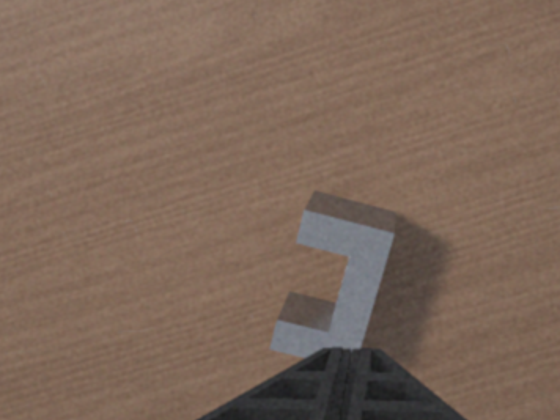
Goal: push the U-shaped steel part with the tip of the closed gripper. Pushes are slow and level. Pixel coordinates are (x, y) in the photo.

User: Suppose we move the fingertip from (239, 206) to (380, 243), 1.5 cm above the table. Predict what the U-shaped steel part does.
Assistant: It slides, and turns clockwise by about 50° (seen from above).
